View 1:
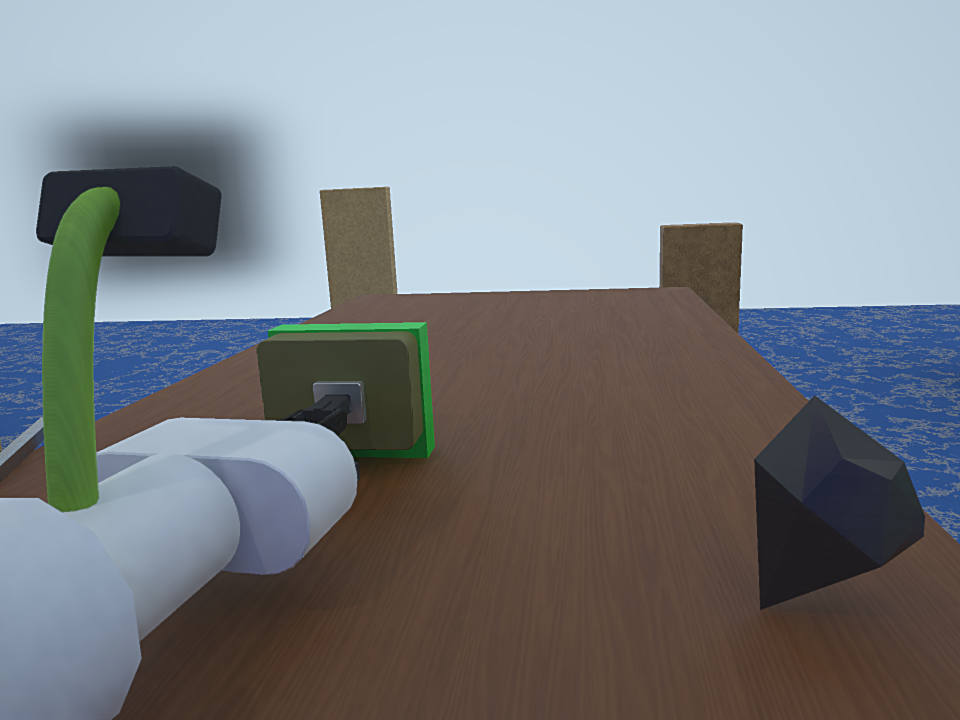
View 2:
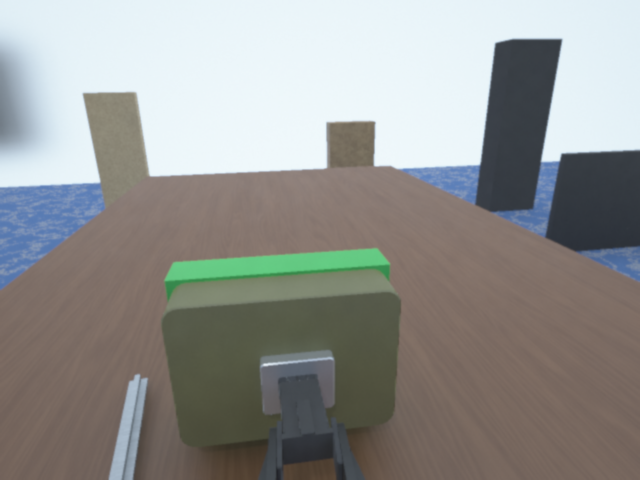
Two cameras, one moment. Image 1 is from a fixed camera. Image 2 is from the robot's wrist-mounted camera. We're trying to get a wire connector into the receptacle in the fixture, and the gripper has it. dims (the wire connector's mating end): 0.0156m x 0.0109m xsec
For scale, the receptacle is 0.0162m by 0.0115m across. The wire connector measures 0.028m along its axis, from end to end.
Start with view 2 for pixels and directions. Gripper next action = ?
It's lined up and straight, so guide it straight in.
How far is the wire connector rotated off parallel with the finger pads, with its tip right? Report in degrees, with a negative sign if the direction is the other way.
-4.3
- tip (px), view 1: (336, 404)
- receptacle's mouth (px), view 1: (338, 403)
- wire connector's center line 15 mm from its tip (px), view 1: (327, 412)
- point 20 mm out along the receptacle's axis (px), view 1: (325, 414)
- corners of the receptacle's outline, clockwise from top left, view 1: (324, 394), (350, 394), (352, 413), (326, 413)
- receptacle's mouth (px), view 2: (298, 387)
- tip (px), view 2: (299, 391)
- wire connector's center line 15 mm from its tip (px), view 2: (303, 419)
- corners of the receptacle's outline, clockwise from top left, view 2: (277, 377), (318, 373), (318, 396), (279, 400)
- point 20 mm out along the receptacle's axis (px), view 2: (304, 425)
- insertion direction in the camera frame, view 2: [-0.13, -0.33, 0.93]
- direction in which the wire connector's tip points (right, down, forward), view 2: [-0.14, -0.33, 0.93]
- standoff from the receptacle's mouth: 2 mm
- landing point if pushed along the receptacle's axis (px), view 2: (298, 387)
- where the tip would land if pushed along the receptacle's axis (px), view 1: (338, 403)
